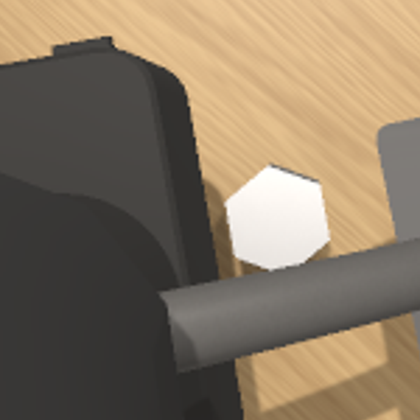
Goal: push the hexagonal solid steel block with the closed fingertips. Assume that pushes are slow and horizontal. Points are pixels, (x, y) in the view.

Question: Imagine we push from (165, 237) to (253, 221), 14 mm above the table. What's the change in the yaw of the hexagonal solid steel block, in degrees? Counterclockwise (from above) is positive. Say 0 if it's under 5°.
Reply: 0

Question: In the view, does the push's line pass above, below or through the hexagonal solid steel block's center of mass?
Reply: Through it

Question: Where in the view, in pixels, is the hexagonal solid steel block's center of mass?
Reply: (278, 217)
